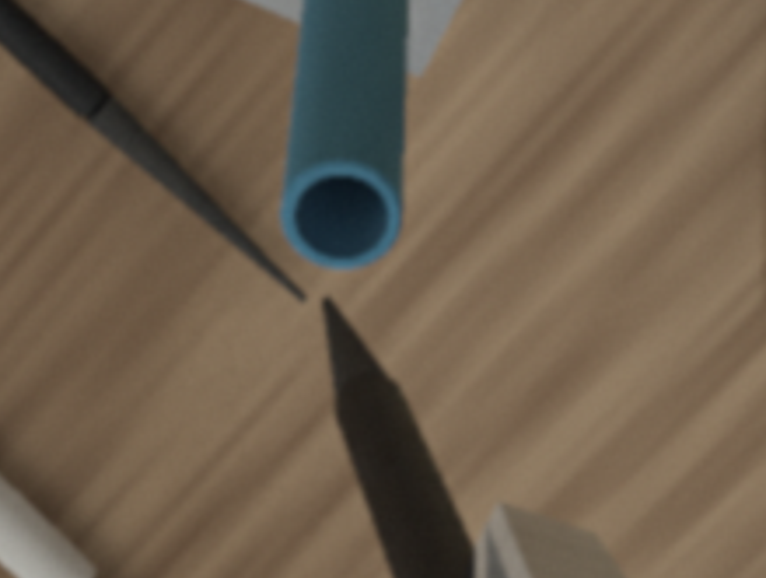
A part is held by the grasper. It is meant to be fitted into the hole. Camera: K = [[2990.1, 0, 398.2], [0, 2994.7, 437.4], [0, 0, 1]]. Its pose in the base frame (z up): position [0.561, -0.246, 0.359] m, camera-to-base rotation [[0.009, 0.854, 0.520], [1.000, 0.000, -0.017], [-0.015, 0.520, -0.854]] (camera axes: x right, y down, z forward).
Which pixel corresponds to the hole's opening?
(341, 217)
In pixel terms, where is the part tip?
(327, 301)
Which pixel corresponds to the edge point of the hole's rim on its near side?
(344, 174)
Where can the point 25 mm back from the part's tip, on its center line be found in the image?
(352, 363)
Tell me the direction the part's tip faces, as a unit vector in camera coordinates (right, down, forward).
[-0.11, -0.25, 0.96]
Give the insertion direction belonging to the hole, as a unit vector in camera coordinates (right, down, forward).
[0.01, -0.52, 0.85]
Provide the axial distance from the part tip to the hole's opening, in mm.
22.4
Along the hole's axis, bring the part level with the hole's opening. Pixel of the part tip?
(335, 189)
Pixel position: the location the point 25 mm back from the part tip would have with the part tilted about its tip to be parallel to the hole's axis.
(316, 447)
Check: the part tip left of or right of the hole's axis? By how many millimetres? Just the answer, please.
0.8 mm left
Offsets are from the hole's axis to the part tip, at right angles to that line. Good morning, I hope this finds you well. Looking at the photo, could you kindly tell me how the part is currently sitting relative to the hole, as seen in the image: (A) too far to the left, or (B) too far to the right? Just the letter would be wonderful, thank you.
A
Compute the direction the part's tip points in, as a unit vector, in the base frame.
[0.29, -0.12, -0.95]
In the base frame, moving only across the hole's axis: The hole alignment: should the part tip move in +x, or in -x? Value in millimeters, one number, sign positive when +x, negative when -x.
+3.0
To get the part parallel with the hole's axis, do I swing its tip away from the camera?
No
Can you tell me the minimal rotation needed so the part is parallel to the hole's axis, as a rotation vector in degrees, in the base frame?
[7, 17, 0]
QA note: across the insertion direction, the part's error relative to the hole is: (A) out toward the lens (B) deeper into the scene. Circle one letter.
A
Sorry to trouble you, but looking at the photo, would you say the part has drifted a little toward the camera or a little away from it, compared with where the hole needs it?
toward
